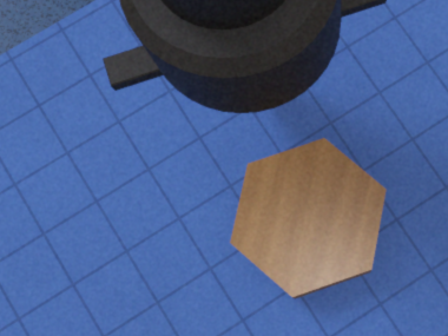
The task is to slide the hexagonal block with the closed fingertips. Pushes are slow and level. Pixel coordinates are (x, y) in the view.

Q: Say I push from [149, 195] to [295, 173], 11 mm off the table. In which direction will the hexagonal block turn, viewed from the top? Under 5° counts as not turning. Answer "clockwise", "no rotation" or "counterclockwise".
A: clockwise
